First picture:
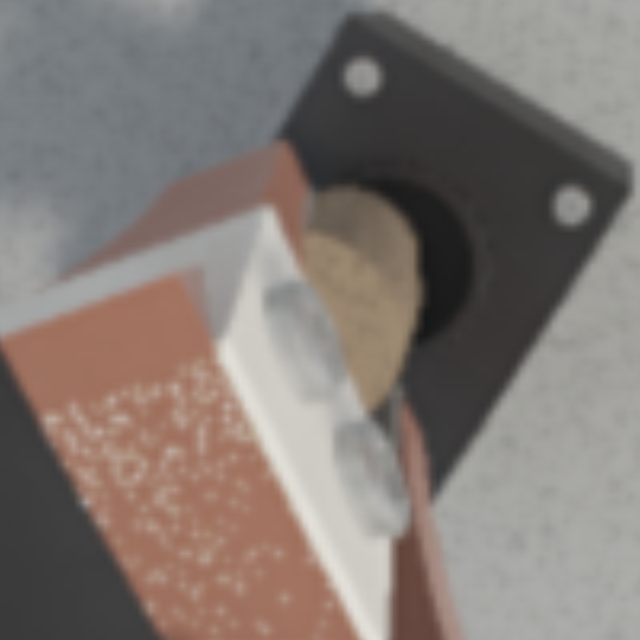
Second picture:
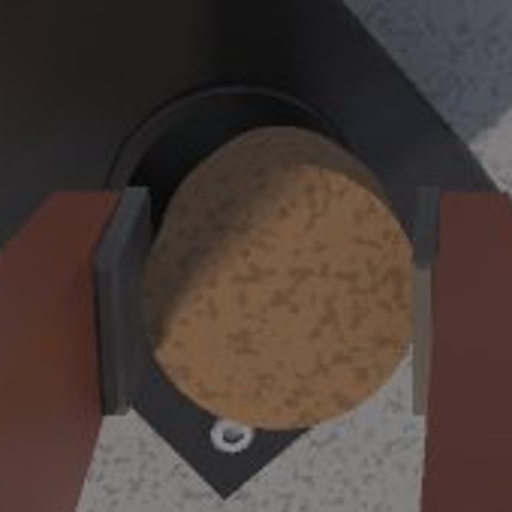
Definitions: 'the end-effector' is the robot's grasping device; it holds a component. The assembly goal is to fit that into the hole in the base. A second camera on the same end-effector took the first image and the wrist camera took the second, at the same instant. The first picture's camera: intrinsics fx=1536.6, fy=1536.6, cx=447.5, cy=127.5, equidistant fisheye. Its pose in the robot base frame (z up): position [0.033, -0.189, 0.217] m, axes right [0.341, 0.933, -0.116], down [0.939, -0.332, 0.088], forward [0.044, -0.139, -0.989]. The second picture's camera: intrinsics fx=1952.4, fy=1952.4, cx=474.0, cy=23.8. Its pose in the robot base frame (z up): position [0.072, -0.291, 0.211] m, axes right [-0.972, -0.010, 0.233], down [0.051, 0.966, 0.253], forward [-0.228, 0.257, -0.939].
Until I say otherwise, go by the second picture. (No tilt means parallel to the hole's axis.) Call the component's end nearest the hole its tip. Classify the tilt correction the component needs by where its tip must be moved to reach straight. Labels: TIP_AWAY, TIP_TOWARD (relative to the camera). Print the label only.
TIP_TOWARD
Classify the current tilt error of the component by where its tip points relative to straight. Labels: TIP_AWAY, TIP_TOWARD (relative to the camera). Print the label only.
TIP_AWAY
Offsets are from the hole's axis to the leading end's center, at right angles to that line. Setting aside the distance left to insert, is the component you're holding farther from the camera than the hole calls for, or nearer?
Nearer
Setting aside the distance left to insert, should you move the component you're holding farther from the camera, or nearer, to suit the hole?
Farther
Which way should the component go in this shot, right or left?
It should go left.
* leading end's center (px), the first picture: (348, 256)
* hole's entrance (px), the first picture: (386, 264)
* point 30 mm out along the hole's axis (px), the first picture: (340, 316)
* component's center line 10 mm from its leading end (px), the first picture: (328, 285)
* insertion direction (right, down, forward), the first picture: [0.12, -0.09, 0.99]
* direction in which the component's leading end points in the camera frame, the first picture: [0.15, -0.24, 0.96]
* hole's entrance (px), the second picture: (235, 212)
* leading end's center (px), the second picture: (280, 212)
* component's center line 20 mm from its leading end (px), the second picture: (281, 279)
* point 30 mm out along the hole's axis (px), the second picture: (280, 341)
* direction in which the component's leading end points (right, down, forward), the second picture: [-0.10, -0.17, 0.98]
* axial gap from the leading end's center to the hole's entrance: 7.4 mm
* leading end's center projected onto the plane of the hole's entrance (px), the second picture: (269, 185)
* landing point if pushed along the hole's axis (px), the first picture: (359, 245)
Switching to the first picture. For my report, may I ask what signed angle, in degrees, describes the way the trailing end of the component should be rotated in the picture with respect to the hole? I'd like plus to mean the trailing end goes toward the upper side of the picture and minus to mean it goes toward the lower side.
+8.7°
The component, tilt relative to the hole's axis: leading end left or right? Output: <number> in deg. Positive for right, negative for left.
2.0
